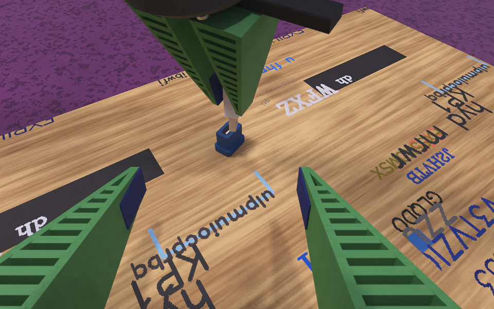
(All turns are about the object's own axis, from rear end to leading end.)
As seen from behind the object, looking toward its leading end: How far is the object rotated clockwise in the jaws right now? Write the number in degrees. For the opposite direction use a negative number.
-28
